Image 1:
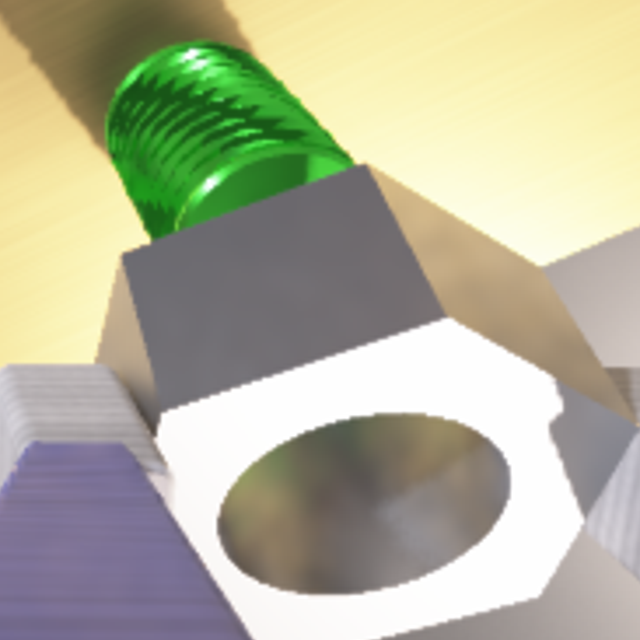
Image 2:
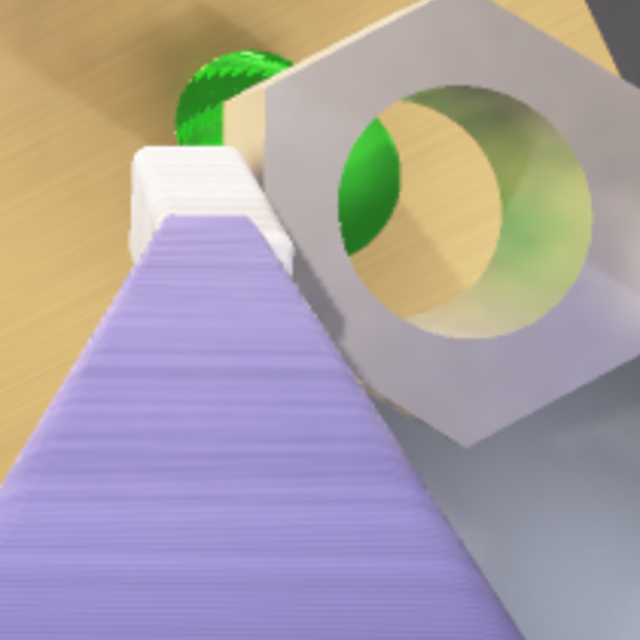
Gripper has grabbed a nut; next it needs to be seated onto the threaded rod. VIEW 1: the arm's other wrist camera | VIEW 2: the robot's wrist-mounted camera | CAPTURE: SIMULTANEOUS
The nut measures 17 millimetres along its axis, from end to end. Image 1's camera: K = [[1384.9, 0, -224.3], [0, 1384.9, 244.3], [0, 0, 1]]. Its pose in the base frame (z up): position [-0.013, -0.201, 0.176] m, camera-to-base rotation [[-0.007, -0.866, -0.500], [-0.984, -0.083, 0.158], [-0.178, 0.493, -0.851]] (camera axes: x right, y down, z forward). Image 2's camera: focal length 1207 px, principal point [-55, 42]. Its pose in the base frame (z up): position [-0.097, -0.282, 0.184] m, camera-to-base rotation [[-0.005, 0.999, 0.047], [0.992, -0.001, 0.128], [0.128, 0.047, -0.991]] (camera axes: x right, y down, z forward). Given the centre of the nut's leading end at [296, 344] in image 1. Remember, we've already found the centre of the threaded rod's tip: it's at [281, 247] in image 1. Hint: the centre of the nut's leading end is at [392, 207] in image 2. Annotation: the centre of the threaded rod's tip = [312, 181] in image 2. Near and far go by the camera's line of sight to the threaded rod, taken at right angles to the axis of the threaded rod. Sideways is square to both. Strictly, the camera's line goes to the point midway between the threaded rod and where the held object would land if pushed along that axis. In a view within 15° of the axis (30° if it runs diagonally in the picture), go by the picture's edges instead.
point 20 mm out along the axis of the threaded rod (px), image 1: [360, 357]
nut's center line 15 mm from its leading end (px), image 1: [353, 488]
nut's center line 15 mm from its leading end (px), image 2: [454, 210]
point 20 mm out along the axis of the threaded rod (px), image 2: [372, 235]
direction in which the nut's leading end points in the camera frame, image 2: [0.03, 0.12, 0.99]
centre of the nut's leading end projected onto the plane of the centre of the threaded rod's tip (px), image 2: [344, 168]
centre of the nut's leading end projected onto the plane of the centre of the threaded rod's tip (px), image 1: [242, 261]

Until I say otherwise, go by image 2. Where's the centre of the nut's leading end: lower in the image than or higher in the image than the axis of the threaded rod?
higher

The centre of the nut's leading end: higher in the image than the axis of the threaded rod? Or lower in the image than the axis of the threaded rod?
higher

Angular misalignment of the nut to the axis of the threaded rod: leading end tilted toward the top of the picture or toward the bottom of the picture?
down

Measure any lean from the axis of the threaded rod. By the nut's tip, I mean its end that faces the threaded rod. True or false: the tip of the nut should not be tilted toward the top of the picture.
False

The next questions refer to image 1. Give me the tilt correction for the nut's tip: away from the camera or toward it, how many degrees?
Away from the camera, 12°

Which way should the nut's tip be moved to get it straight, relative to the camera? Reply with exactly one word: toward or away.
away
